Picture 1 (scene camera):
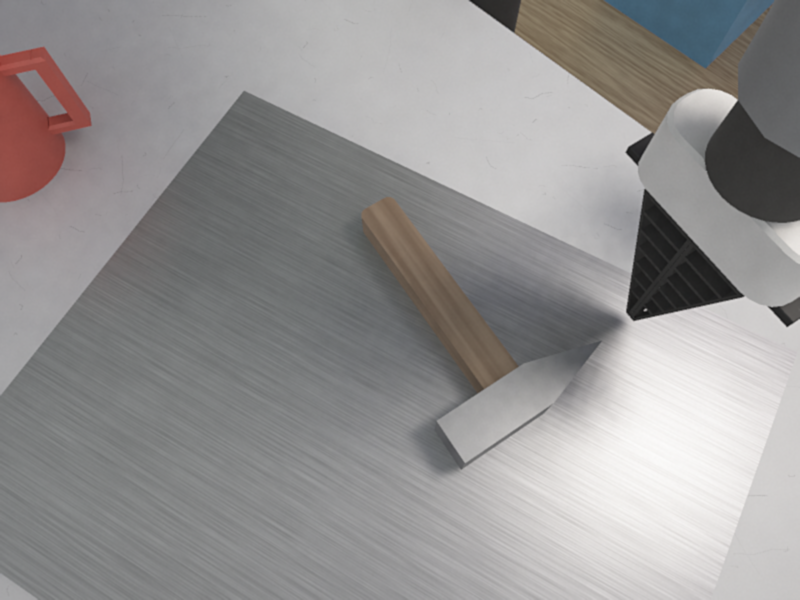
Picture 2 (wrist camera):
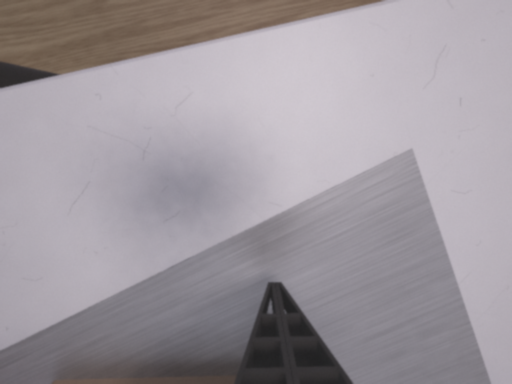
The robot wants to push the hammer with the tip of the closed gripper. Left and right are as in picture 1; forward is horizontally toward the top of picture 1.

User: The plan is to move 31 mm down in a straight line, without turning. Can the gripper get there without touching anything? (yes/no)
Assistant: no
